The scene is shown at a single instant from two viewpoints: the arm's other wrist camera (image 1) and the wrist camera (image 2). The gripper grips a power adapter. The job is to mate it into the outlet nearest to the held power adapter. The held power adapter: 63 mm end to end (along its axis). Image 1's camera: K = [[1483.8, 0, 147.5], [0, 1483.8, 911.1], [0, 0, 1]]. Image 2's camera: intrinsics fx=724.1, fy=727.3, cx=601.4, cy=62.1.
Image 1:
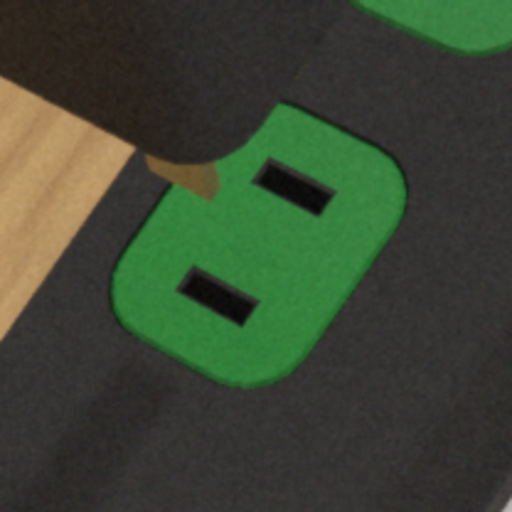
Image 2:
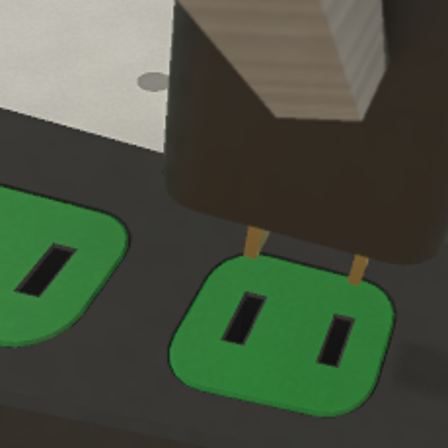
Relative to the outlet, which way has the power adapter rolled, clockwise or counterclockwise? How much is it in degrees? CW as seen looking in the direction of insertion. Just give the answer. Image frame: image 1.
0.0°
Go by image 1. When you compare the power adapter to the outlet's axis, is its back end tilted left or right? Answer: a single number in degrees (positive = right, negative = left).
0.0
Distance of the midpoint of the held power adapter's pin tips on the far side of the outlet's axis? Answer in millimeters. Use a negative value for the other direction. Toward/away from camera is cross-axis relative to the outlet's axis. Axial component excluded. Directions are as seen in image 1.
0.0
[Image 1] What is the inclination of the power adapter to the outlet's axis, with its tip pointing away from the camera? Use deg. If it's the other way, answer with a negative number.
0.0
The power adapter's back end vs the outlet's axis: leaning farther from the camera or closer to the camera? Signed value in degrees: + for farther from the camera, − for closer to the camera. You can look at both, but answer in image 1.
0.0
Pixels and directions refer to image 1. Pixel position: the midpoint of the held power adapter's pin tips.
[229, 119]
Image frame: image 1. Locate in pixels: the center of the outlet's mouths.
[255, 241]
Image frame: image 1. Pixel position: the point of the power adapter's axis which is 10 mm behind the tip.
[210, 31]
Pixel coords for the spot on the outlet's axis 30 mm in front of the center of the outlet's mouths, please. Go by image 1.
[204, 2]
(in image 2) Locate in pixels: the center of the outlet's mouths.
[291, 328]
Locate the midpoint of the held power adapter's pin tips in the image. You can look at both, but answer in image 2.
[310, 253]
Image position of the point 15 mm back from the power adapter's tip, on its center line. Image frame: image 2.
[330, 173]
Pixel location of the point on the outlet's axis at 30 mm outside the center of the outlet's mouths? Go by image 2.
[327, 184]
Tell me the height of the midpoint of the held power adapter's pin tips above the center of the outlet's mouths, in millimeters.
17.0
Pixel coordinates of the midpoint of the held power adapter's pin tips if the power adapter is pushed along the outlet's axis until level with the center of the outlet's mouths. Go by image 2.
[291, 328]
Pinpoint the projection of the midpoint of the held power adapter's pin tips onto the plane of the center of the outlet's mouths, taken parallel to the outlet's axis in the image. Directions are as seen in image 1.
[255, 241]
